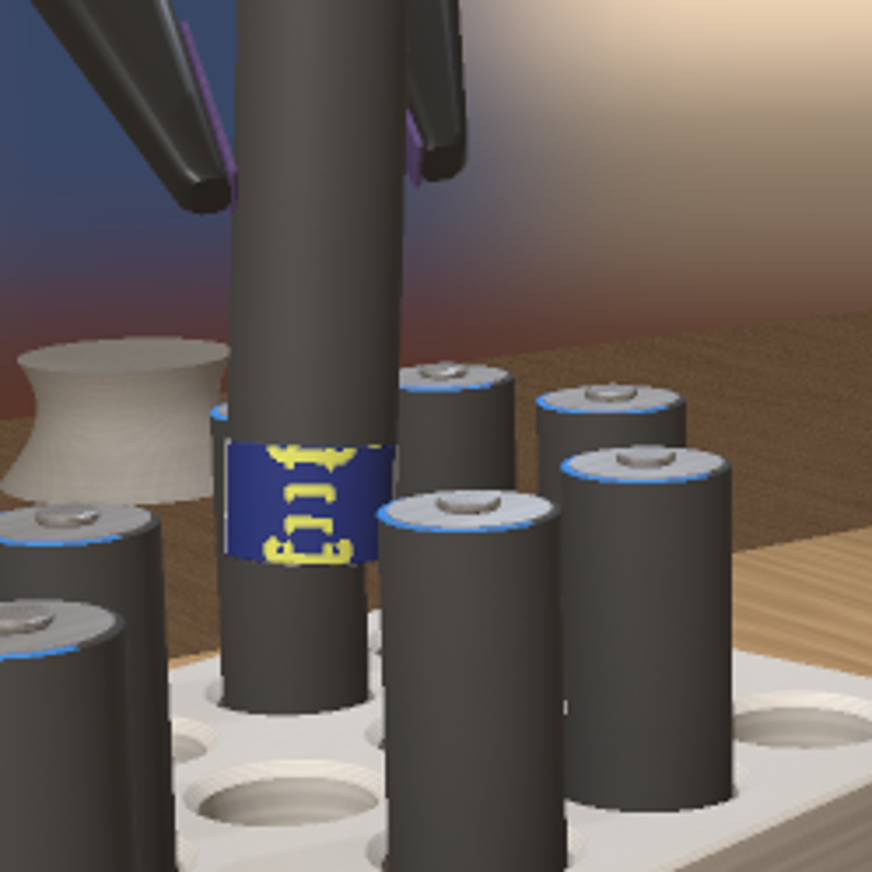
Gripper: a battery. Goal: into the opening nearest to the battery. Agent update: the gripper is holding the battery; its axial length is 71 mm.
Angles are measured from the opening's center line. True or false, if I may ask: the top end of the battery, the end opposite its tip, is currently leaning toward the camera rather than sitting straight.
False
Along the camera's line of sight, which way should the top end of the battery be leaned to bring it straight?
Toward the camera
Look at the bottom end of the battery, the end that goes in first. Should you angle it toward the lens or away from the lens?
away
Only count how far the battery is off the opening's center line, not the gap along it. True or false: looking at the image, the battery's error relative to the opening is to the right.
True
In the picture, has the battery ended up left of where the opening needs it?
No
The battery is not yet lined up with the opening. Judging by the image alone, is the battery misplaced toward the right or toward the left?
Toward the right
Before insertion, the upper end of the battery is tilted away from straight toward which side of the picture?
Right
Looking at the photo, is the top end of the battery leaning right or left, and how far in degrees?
Right, 4°
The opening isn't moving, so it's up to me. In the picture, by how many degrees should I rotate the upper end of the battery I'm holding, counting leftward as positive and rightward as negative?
4°
